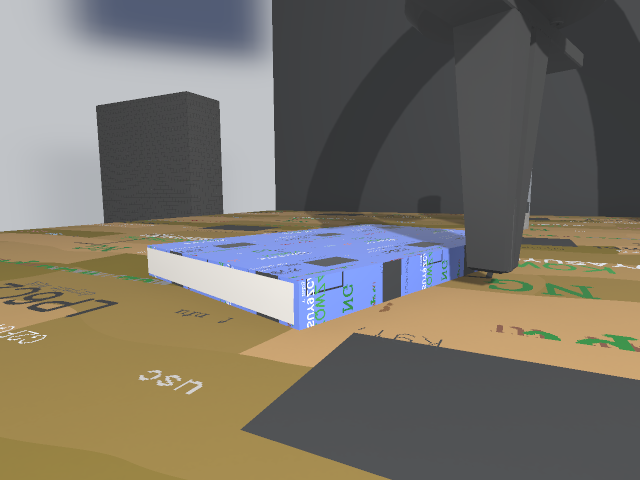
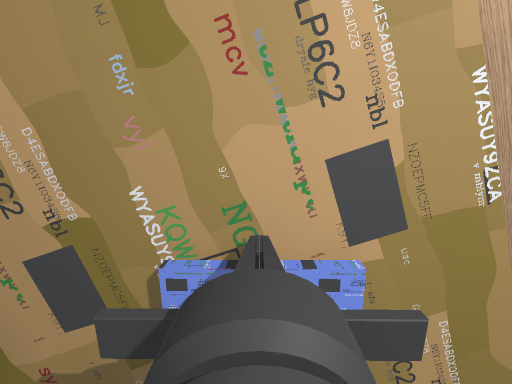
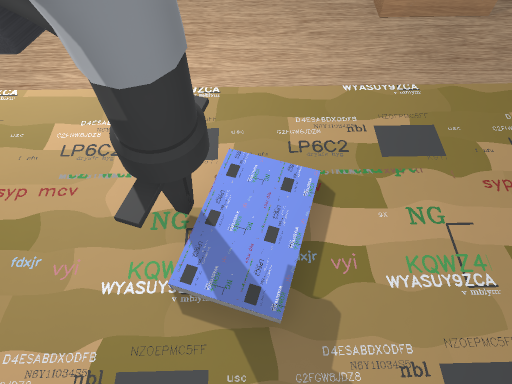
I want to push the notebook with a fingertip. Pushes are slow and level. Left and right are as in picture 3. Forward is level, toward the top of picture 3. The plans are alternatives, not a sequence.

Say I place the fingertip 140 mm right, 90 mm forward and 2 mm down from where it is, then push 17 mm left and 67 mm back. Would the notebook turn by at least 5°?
Yes.

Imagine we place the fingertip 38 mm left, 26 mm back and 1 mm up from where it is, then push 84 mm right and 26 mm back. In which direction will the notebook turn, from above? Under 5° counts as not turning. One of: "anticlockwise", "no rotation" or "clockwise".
anticlockwise

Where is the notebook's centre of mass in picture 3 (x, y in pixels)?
[251, 225]

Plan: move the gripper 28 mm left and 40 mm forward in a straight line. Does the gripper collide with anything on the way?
No.

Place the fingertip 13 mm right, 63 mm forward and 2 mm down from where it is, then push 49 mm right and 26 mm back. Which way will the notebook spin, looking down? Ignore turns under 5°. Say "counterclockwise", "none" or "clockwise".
clockwise

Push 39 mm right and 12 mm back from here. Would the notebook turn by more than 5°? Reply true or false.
false
